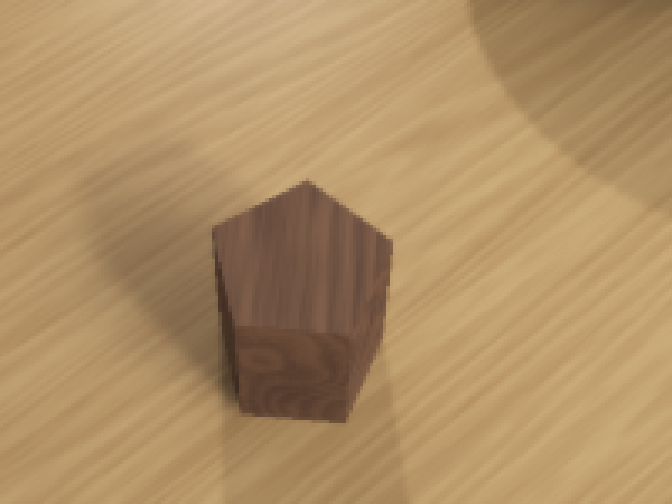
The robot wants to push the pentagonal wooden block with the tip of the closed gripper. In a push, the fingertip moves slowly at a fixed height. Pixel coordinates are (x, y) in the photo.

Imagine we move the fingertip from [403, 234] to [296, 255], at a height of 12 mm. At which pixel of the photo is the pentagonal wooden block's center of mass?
[299, 309]

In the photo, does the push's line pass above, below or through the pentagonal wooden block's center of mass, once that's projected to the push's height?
Above it

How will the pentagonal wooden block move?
It slides, and turns counterclockwise by about 25° (seen from above).
